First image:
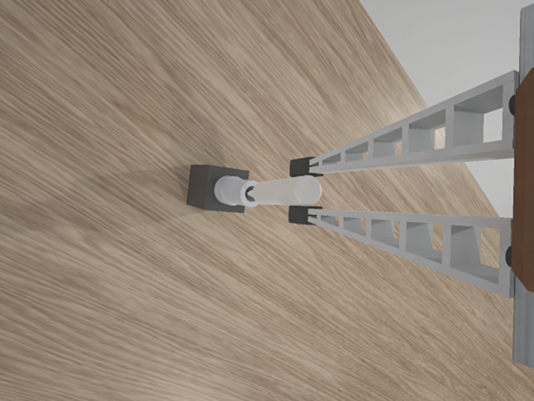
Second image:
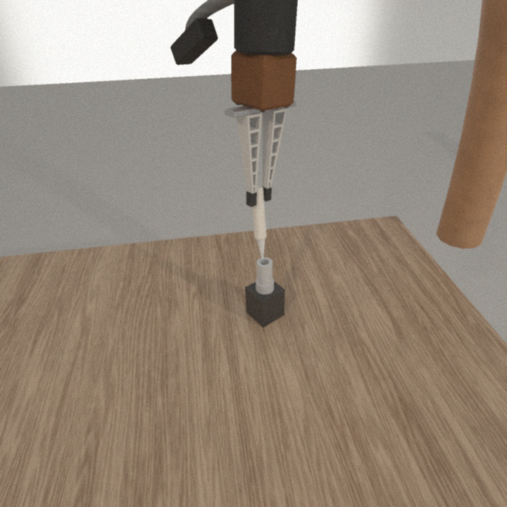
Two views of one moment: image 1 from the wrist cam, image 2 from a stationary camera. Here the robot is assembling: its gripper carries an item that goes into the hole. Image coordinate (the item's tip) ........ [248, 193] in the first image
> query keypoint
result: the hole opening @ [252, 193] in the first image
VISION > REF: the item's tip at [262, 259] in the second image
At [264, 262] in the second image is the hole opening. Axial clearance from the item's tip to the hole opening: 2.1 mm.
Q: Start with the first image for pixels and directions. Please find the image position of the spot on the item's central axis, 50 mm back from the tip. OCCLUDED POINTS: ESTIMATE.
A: [273, 192]

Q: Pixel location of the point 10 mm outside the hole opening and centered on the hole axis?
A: [258, 194]

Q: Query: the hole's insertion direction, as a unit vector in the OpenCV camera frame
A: [-0.52, -0.09, 0.85]

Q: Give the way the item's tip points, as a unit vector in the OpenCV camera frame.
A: [-0.36, 0.00, 0.93]

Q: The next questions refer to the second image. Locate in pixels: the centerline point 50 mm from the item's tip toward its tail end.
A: [259, 223]

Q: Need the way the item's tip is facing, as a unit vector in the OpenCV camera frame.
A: [0.08, 0.90, 0.42]

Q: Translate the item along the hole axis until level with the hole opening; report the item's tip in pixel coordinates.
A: [262, 260]

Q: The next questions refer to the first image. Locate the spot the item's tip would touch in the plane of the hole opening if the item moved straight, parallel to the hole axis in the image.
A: [247, 193]

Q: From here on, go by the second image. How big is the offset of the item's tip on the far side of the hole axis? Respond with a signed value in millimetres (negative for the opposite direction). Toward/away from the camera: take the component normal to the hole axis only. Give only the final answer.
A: +3

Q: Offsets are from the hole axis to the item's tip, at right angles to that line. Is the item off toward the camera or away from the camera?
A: away from the camera

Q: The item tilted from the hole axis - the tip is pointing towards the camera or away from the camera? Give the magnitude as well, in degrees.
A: Towards, 11°

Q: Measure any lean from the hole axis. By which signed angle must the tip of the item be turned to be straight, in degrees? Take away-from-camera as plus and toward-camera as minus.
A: +11°

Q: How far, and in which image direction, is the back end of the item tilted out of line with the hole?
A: 4° to the left

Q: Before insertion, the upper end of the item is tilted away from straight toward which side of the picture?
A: Left
